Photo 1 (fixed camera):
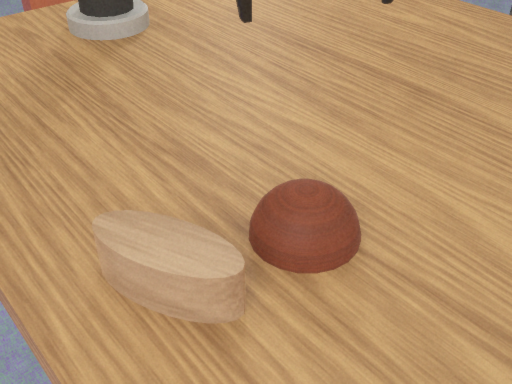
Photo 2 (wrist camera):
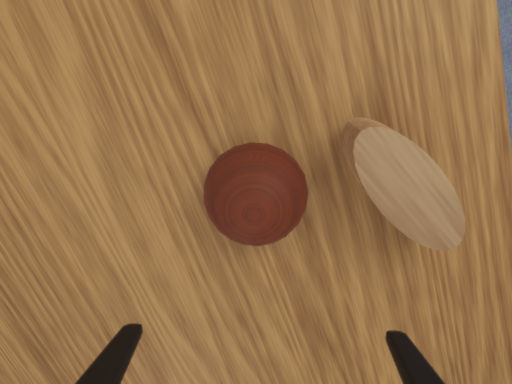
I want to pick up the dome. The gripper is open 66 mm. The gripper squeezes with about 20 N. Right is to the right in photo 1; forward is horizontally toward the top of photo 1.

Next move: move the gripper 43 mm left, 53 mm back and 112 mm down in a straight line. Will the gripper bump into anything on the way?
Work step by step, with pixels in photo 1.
Path of the gripper's tip: (319, 11) to (228, 270)
Height above the table: 147 mm to 35 mm
Nothing is in the way.
Answer: No.
